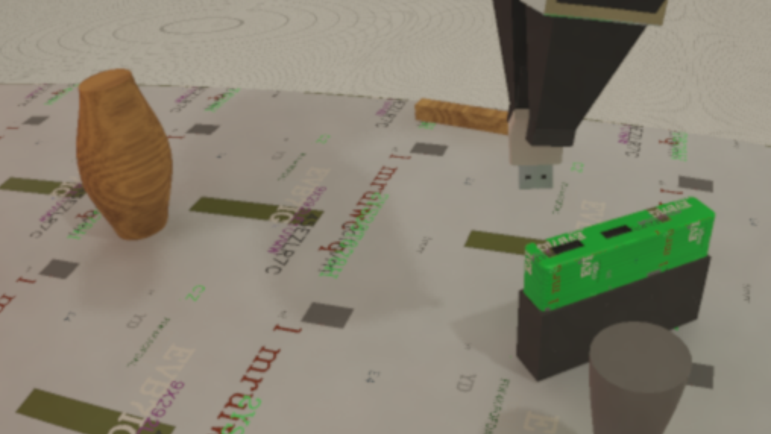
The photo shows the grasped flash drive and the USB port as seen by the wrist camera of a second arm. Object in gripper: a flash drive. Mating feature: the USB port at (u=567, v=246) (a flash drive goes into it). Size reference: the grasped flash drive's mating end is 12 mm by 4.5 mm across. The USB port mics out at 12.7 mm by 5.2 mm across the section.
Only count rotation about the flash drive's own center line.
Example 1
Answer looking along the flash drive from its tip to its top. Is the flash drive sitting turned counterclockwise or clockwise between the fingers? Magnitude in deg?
20° counterclockwise
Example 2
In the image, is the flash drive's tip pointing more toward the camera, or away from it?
away
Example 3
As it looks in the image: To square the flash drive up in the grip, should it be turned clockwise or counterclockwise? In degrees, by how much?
20° counterclockwise
